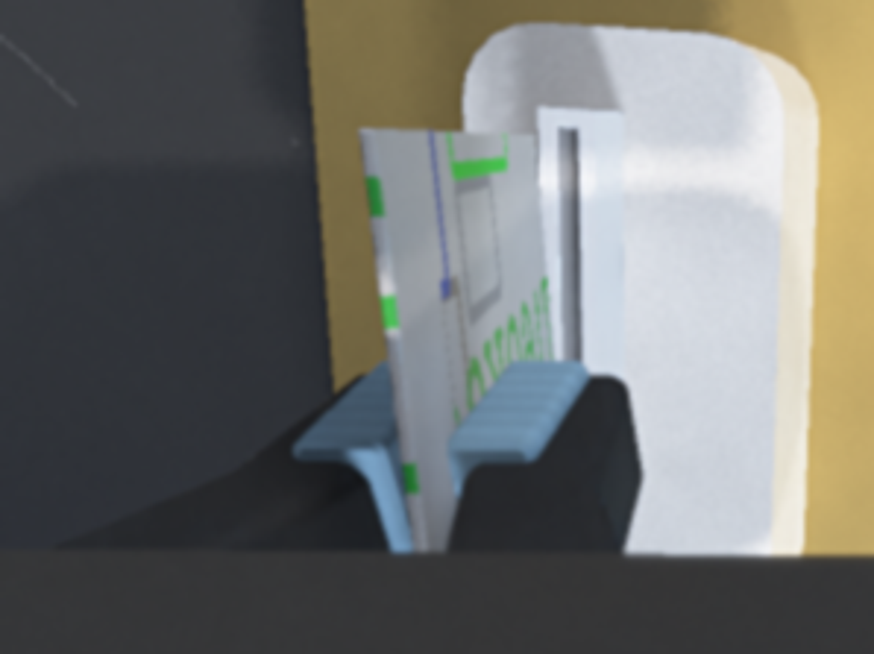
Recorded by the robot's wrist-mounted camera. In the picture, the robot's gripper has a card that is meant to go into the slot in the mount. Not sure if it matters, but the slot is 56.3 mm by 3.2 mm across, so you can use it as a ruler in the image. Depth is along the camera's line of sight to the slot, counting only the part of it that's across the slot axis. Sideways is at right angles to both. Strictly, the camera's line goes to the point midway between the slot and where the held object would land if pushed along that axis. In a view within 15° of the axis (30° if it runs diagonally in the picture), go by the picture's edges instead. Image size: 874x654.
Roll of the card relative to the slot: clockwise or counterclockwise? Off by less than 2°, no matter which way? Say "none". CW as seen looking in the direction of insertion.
counterclockwise
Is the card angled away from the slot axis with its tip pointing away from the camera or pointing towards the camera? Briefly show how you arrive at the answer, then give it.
If it were straight, the card would be seen about 24° from end-on
It's seen about 11° from end-on
Its rear end leans 24 - 11 = 13° towards the camera, so its tip points away from the camera
Answer: away
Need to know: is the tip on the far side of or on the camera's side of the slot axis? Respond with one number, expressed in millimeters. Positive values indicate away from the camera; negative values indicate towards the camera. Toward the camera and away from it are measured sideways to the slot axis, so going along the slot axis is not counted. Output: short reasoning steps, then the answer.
Tip at (549, 330), slot at (570, 319)
Gap along the axis ≈ 9.4 mm
Pushed straight in, it lands at (572, 319)
Its miss has a component of 1.6 px towards the camera
Scale that way ≈ 6.34 px/mm
Offset = 1.6 / 6.34 = 0.3 mm
Answer: -0.3
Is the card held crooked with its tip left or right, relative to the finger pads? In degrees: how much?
15° left
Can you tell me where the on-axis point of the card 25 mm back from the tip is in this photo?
(527, 364)
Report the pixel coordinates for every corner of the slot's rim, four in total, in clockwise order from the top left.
(555, 126), (577, 127), (584, 495), (564, 494)
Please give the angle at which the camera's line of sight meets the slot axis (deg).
22
